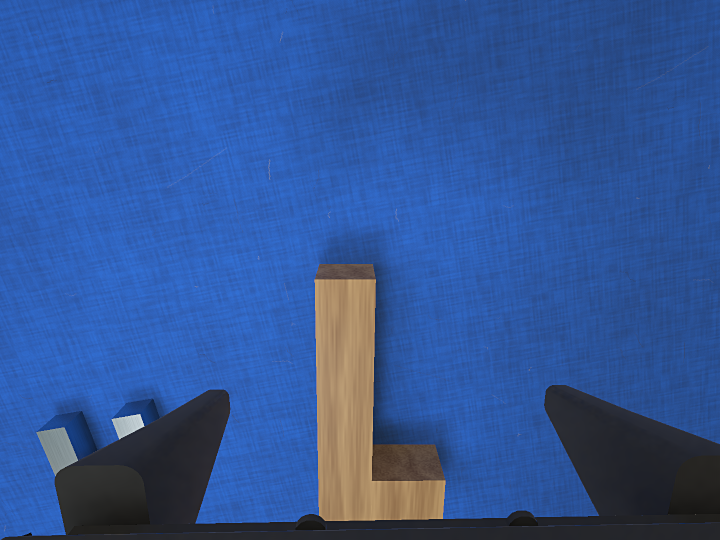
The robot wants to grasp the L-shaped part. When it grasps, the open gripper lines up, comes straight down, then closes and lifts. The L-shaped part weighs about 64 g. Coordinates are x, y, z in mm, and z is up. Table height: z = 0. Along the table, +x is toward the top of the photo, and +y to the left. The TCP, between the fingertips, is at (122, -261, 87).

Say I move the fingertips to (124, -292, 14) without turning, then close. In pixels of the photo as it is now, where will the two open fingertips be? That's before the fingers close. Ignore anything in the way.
(344, 307) and (543, 305)

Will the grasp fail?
Yes
